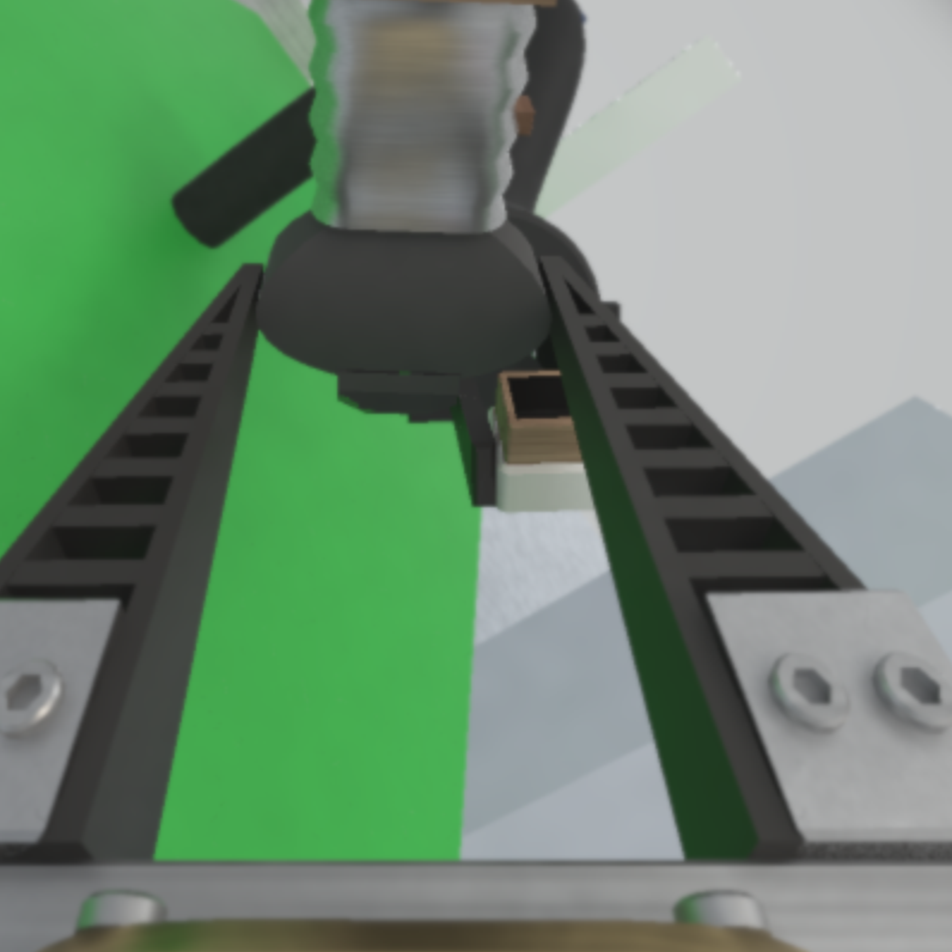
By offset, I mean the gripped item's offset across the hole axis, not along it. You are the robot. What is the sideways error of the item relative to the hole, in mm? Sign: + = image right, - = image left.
-31.4 mm
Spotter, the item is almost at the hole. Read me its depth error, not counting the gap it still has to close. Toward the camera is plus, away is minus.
+8.1 mm
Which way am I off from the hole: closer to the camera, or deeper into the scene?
Closer to the camera.
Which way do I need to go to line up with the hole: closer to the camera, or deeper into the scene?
Deeper into the scene.
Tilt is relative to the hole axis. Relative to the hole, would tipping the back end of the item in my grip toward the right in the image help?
No
